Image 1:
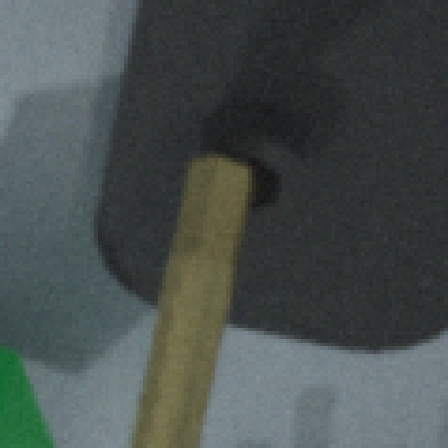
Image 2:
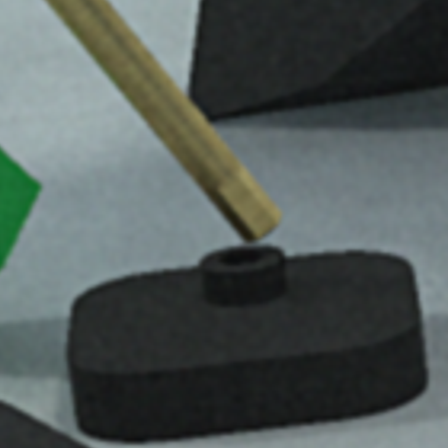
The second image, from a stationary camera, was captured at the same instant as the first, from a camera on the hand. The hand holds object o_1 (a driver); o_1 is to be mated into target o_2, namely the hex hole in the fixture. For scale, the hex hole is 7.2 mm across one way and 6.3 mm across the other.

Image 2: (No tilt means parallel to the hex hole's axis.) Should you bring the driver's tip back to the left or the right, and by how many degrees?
The left, 31°
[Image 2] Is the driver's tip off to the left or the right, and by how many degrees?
The right, 31°
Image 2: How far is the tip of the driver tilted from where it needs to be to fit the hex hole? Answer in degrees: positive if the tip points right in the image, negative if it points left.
+31°
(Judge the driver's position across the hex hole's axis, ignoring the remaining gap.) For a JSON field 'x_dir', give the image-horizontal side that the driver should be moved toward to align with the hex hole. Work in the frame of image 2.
left
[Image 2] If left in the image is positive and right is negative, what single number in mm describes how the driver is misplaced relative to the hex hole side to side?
-3.9 mm
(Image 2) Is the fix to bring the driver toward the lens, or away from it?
Toward the lens, 3.2 mm.
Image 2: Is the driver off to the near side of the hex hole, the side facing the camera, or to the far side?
far
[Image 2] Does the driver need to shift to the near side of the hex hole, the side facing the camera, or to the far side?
near
